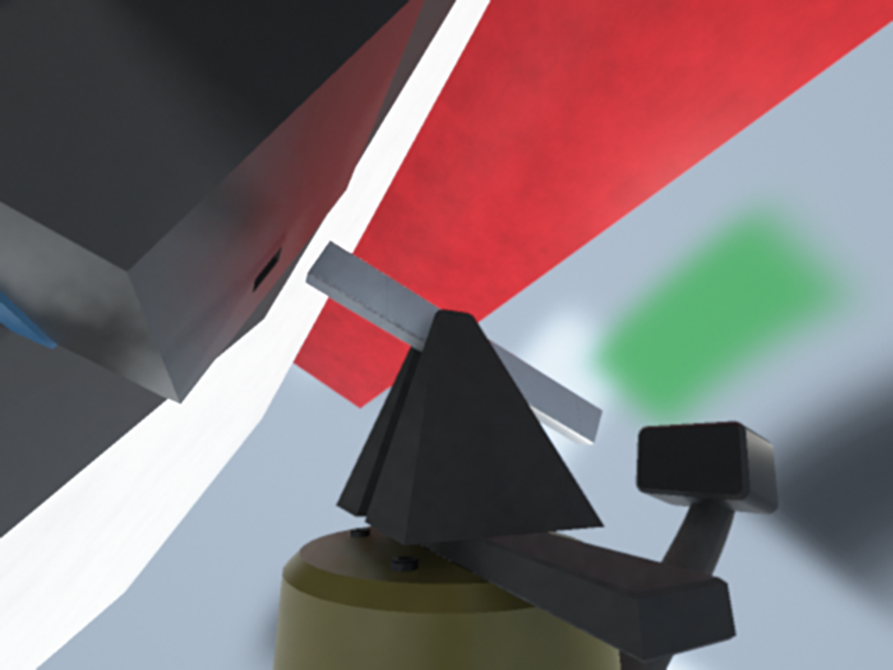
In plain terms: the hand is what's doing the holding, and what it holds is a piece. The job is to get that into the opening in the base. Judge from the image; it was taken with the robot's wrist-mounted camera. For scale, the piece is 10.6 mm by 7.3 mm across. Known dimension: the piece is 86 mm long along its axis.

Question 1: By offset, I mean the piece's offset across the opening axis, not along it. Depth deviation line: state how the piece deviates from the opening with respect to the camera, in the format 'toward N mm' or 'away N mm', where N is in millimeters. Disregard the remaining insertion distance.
toward 3.0 mm
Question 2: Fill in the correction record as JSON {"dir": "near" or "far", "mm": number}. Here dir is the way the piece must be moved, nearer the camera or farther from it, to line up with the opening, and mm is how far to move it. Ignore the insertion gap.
{"dir": "far", "mm": 3.0}
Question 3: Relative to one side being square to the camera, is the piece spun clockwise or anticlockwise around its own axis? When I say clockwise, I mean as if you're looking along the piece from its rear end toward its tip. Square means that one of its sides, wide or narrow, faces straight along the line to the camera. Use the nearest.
Clockwise
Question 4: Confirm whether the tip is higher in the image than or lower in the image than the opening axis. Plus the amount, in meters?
Higher, 0.0079 m
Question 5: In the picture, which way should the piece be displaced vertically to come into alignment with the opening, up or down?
Down
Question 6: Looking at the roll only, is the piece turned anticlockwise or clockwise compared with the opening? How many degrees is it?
Anticlockwise, 6 degrees
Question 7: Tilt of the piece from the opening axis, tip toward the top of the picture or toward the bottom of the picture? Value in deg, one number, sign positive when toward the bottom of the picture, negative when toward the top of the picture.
1
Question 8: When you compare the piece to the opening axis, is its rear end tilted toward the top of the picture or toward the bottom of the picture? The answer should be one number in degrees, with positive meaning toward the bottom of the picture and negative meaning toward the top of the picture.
-1
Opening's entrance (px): (267, 269)
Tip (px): (317, 261)
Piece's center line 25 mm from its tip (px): (406, 315)
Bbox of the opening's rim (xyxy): [252, 244, 282, 294]
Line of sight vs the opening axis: 80 degrees
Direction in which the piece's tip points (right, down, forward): [-0.83, -0.51, -0.22]
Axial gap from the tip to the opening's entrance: 0.0089 m
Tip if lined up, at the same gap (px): (300, 289)
